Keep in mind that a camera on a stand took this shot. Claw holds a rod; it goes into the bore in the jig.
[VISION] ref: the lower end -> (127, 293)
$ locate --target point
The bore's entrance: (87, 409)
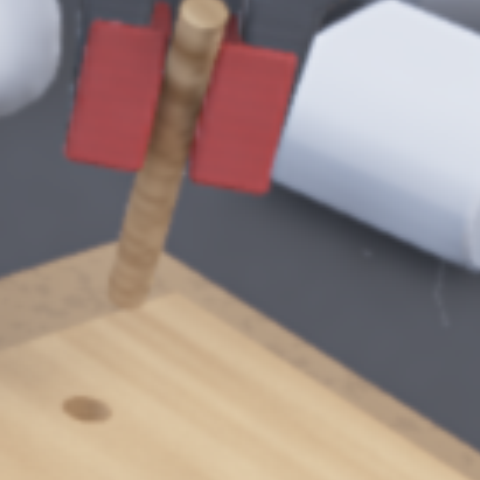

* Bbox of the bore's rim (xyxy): [62, 396, 112, 422]
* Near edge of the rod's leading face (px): (123, 308)
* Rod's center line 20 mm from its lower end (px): (162, 163)
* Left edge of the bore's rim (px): (62, 404)
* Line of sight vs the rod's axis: 43°

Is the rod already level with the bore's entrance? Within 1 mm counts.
No
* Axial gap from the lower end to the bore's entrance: 15 mm
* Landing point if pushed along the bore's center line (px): (100, 411)
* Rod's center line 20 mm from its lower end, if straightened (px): (165, 124)

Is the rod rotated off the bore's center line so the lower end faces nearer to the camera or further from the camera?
Further

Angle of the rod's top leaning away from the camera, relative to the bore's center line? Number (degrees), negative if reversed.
-19

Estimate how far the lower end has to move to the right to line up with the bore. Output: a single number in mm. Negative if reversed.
-1

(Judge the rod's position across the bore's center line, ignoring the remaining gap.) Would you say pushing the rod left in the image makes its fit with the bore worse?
No
